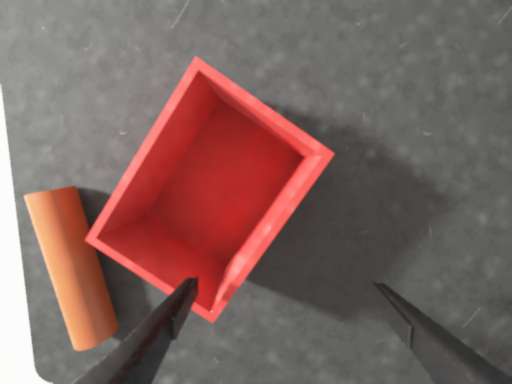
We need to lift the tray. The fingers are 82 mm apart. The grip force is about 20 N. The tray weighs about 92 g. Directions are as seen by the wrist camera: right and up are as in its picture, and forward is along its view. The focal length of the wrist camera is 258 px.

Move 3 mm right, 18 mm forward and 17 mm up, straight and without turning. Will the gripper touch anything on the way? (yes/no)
no

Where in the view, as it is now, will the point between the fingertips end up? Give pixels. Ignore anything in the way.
[284, 245]

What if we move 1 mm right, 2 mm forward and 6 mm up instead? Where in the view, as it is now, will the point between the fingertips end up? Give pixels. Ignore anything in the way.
[285, 273]

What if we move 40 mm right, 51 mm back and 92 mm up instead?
[444, 26]
